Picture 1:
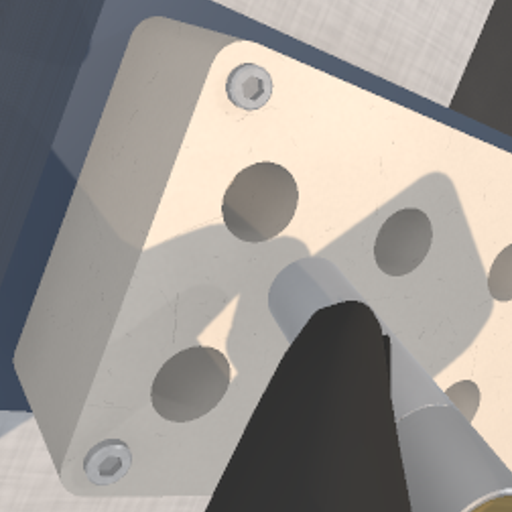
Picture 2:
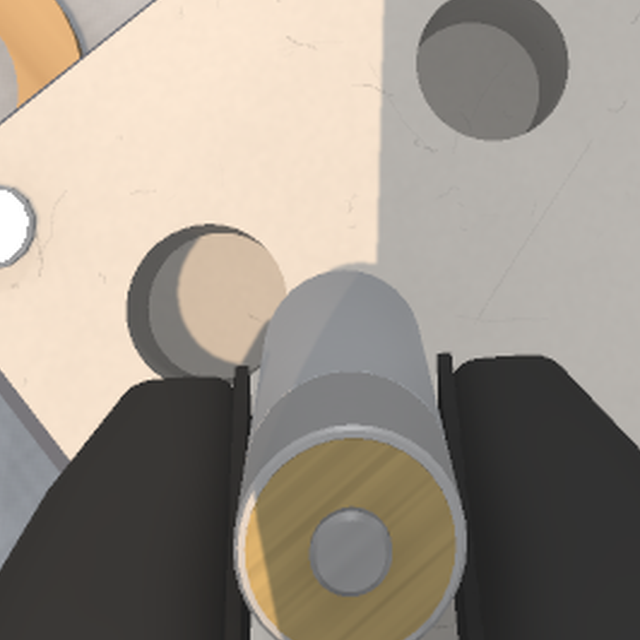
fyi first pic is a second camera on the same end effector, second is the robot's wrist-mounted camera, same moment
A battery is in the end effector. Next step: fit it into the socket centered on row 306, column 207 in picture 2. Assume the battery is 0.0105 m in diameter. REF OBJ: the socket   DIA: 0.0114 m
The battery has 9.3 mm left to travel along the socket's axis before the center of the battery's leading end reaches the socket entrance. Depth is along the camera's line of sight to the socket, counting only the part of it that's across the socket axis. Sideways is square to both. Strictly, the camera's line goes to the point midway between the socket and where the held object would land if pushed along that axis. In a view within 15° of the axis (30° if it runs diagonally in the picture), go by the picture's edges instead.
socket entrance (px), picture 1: (261, 202)
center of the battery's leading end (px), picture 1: (305, 291)
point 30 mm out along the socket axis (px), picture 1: (388, 285)
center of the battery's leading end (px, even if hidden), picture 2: (342, 349)
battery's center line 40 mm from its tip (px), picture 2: (349, 521)
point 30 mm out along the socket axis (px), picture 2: (180, 307)
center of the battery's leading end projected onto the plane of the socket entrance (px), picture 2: (341, 345)
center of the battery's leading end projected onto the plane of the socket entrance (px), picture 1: (273, 266)

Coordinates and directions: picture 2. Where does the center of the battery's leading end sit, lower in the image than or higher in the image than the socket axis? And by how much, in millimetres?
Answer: lower, 2.7 mm

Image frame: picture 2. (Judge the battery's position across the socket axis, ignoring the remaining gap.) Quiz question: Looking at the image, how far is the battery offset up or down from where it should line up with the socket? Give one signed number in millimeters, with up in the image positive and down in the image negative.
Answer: -2.7 mm

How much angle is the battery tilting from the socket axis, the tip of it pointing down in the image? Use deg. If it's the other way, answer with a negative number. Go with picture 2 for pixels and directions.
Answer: -10

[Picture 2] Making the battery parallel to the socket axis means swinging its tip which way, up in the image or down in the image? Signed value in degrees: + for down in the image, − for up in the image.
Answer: 10

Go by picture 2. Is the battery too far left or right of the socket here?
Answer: right

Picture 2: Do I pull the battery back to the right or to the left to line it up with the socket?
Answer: left

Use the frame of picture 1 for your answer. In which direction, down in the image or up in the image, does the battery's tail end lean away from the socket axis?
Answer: down

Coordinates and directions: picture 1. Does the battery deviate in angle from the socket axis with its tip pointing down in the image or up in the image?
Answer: up
